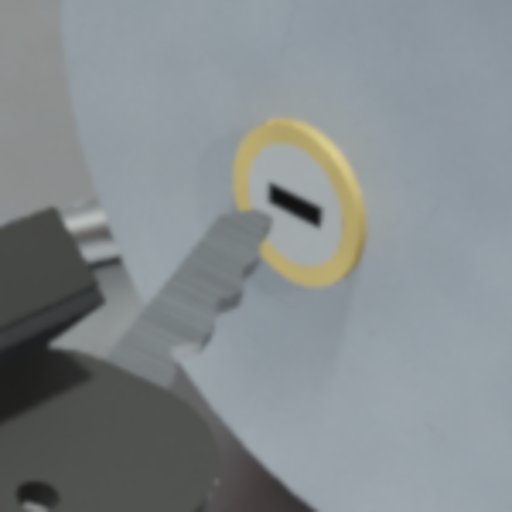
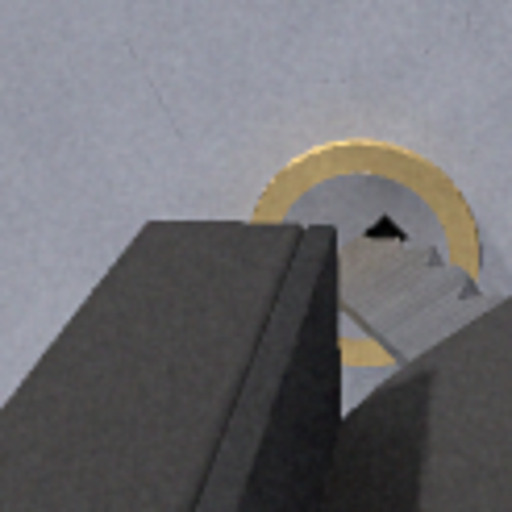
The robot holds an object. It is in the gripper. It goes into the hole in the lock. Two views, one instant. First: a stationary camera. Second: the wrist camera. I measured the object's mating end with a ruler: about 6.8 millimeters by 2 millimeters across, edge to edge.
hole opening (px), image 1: (295, 205)
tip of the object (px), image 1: (262, 220)
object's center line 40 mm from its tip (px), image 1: (79, 451)
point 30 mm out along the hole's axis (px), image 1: (73, 307)
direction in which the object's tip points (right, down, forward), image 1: [0.45, -0.57, 0.69]
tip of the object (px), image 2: (356, 253)
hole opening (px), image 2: (361, 257)
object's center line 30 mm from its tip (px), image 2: (483, 352)
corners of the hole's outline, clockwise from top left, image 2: (314, 277), (385, 213), (409, 237), (338, 301)
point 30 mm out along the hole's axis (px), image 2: (311, 429)
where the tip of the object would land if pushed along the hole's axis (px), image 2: (366, 222)
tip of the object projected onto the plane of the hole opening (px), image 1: (311, 197)

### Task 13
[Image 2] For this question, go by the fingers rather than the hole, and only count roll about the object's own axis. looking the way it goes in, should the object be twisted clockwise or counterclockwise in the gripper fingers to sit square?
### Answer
clockwise

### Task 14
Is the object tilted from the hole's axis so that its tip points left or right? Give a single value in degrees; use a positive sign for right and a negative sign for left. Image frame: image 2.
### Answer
-16

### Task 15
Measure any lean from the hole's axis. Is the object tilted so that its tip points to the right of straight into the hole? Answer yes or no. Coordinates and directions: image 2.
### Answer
no

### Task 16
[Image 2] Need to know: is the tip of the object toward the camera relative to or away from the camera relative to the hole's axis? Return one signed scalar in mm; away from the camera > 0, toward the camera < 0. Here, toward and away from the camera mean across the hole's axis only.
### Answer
-3

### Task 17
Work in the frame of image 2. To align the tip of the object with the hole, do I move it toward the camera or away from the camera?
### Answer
away

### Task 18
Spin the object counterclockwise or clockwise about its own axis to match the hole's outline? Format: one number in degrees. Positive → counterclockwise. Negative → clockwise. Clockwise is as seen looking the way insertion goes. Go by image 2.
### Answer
15

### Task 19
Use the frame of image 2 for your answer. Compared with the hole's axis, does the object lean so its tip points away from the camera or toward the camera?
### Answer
away

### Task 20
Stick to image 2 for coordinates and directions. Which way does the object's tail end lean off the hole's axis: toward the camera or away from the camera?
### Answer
toward

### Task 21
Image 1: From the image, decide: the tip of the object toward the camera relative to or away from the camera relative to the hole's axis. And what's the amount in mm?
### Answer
toward, 3 mm

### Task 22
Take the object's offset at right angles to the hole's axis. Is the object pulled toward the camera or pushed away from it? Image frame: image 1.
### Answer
pulled
